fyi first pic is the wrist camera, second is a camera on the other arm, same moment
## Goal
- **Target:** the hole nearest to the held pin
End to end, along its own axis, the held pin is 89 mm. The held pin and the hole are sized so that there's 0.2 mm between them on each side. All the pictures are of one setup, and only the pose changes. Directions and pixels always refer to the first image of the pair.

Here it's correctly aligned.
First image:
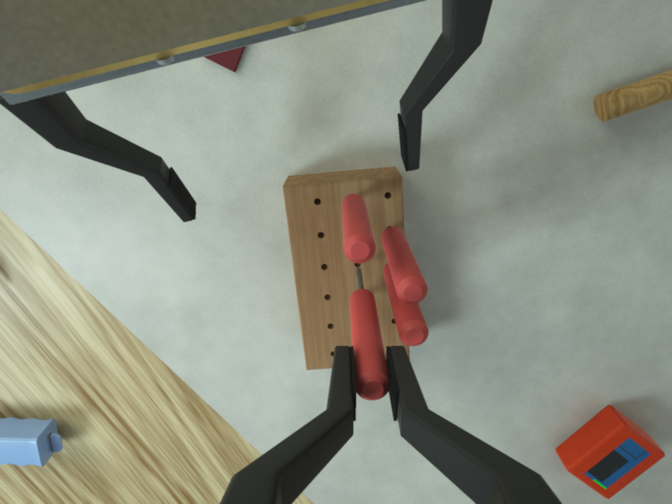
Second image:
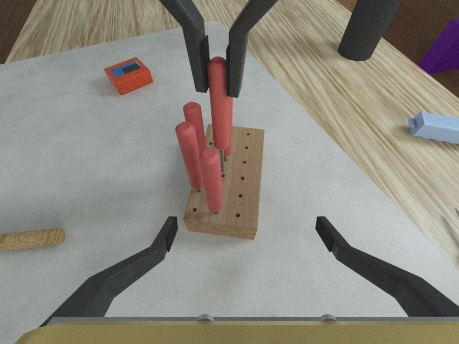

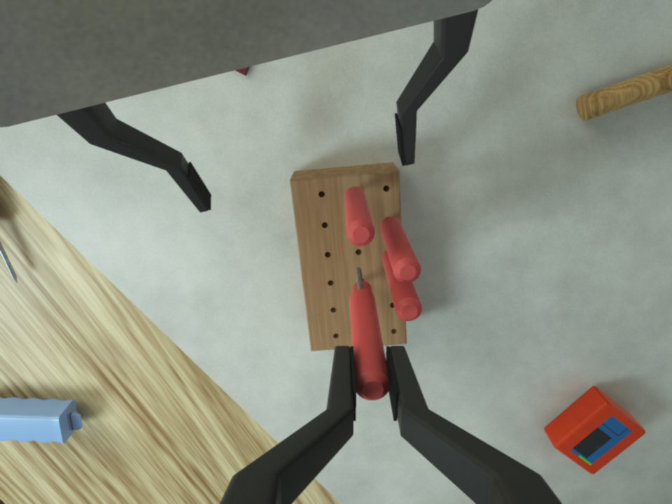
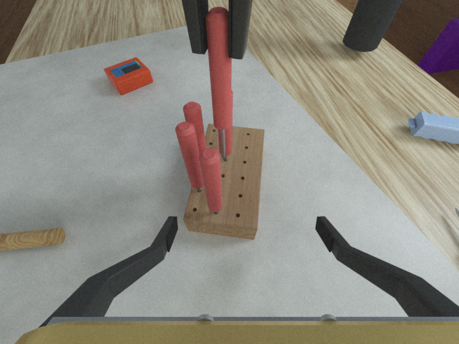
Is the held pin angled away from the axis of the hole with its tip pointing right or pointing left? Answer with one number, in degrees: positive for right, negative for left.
0

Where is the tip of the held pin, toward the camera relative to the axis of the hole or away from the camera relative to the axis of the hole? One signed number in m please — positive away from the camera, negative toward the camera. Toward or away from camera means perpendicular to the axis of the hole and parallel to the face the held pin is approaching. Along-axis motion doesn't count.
-0.0012
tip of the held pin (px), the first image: (358, 267)
